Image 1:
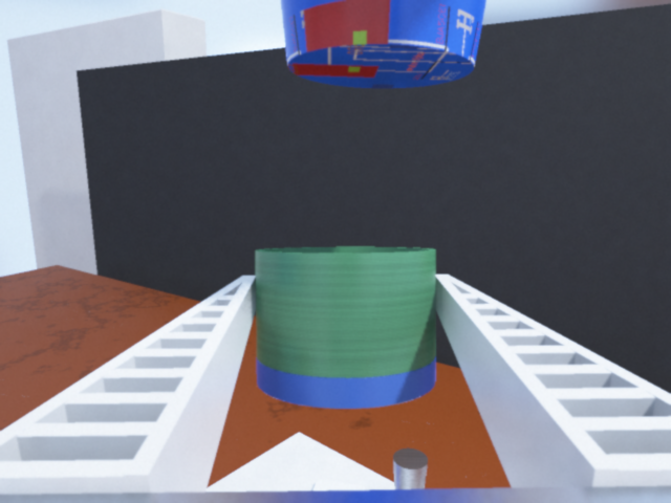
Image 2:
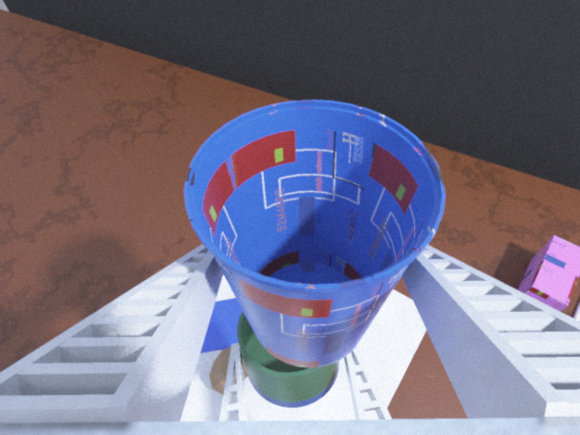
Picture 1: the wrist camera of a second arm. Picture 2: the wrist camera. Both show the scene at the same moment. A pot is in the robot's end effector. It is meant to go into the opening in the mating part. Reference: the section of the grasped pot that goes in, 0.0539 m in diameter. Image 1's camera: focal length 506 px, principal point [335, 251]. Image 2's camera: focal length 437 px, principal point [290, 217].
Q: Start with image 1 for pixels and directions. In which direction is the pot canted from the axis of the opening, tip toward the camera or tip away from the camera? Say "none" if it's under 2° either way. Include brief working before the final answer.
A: If it were straight, the pot would be seen about 107° from end-on
It's seen about 103° from end-on
Its back end leans 107 - 103 = 4° toward the camera, so its tip points away from the camera
Answer: away

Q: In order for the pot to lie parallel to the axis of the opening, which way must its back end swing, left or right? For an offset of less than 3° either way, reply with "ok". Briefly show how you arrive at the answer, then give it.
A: Tip at [379, 70]
10 mm back along its center line: [380, 34]
If it were straight, that would be at [379, 35]
The difference has a component of 1.2 px right
At about 3.43 px/mm, that's 1.2 / 3.43 = 0.3 mm
Its back end leans asin(0.3 / 10) = 2° that way, so its tip points left
Answer: ok

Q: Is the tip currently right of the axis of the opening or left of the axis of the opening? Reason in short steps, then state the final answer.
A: Tip at [379, 70], opening at [345, 249]
Gap along the axis ≈ 53.7 mm
Pushed straight in, it lands at [379, 252]
Its miss has a component of 34.2 px right
Scale that way ≈ 3.1 px/mm
Offset = 34.2 / 3.1 = 11.0 mm
Answer: right

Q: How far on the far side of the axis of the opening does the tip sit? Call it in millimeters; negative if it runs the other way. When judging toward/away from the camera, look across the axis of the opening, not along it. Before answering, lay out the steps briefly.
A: Image 1: tip at [379, 70], opening at [345, 249]
Image 2: tip at [308, 310], opening at [288, 325]
Let g be the gap along the axis, d the offset away from image 1's camera, and s the offset to the right in image 1
s ≈ 11.0 mm
In image 1 it looks 52.8 mm out along the axis: 1.0 g + 0.03 d = 52.8
In image 2 it looks 5.8 mm out along the axis: 0.5 g + 0.86 d - 0.03 s = 5.8
Solving: g = 53.5 mm, d = -24.0 mm
Answer: -24.0
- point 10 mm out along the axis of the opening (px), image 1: [345, 220]
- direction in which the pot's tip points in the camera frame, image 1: [-0.03, 0.99, 0.12]
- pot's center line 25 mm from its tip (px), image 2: [309, 282]
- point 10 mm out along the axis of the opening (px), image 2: [287, 316]
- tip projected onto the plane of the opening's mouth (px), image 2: [311, 362]

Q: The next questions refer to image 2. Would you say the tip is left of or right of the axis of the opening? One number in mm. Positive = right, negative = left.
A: 11.1

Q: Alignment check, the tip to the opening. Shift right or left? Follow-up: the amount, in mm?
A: 11.1 mm left

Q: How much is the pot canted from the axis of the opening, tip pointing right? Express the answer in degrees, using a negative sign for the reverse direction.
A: -2

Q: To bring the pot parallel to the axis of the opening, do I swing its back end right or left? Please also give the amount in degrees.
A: 2° left
